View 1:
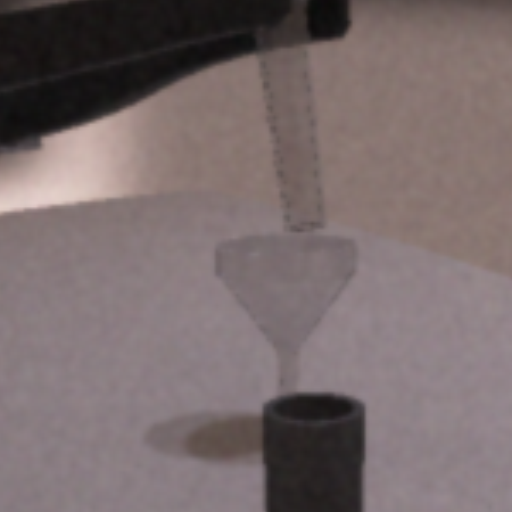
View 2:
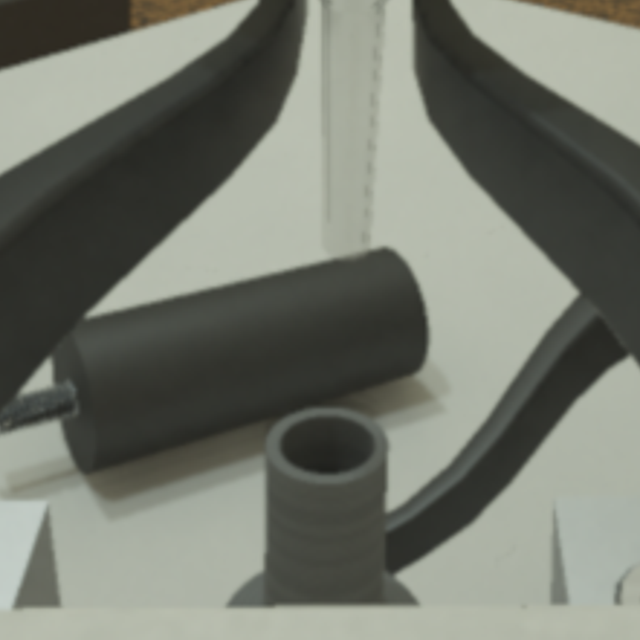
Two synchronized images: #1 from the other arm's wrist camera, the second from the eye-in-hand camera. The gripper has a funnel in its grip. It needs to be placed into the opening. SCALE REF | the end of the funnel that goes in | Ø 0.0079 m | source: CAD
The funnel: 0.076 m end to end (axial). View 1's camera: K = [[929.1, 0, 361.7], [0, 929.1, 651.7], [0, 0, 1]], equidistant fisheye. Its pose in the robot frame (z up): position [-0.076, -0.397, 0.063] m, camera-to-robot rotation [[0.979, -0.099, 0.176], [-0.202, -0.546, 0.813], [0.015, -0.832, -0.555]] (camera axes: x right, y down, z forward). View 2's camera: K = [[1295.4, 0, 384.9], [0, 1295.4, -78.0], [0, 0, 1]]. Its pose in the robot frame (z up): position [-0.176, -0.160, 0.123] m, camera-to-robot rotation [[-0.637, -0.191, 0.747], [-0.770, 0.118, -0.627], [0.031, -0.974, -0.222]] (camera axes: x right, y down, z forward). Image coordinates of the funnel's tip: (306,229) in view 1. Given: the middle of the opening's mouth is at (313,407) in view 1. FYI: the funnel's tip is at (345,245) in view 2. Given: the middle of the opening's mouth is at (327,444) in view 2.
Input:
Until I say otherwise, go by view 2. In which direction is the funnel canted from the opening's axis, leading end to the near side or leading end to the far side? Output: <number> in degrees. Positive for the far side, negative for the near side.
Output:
8.0
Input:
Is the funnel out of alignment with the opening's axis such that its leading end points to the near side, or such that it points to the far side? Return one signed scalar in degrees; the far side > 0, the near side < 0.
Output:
8.0
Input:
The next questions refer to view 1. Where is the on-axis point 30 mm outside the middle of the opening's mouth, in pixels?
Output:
(313,224)
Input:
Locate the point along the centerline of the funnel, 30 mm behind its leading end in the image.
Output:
(282,37)
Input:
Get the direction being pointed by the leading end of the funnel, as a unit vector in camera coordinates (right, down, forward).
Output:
[0.11, 0.86, 0.50]
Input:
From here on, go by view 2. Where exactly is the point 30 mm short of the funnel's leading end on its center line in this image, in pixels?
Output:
(352,37)
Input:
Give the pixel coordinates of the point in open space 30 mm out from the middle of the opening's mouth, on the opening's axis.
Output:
(332,240)
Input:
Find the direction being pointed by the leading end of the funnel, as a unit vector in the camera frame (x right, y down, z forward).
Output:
[-0.04, 0.93, 0.36]
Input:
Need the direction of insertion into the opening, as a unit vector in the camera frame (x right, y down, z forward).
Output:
[-0.03, 0.97, 0.22]
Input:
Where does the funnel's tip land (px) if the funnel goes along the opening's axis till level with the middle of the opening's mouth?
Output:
(340,444)
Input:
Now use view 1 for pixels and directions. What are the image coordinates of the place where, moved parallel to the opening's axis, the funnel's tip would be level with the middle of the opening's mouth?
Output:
(307,410)
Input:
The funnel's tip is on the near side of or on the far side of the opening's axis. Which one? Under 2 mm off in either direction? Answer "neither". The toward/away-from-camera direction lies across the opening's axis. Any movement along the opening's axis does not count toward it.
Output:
neither
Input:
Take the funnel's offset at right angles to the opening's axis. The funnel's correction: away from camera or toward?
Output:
Away from the camera.
